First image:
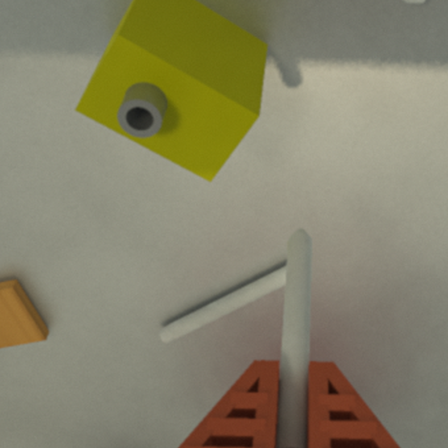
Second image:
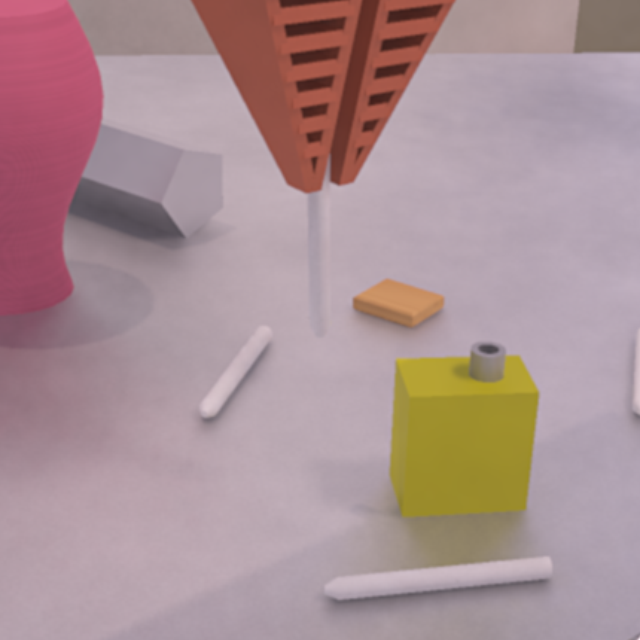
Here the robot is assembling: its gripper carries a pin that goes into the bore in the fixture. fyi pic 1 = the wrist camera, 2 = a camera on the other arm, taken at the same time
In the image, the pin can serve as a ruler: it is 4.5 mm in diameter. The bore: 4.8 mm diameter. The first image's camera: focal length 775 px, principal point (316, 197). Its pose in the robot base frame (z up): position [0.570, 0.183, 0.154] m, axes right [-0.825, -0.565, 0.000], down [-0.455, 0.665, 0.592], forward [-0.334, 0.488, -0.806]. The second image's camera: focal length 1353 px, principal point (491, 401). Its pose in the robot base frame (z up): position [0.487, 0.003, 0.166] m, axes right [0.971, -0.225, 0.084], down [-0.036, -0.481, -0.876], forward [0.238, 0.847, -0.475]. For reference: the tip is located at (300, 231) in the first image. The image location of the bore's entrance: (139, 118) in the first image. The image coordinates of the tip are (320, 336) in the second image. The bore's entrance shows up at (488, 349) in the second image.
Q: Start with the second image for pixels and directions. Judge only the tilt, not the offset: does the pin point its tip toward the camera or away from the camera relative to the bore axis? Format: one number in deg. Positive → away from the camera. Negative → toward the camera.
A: -3

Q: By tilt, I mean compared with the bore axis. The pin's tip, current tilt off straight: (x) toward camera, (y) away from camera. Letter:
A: x

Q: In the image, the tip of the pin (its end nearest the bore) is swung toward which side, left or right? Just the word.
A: right

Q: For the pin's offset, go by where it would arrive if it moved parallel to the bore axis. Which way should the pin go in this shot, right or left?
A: It should go right.

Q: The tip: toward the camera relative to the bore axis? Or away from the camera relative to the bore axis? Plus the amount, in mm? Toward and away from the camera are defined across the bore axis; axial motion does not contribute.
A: Toward, 4 mm

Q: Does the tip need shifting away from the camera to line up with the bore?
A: Yes
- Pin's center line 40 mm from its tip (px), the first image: (292, 412)
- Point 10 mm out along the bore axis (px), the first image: (128, 150)
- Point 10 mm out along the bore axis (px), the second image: (492, 307)
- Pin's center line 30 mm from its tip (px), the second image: (318, 199)
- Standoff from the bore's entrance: 2 mm
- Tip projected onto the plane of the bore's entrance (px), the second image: (319, 346)
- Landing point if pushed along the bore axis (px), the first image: (300, 224)

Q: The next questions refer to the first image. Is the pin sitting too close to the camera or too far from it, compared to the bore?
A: Too far
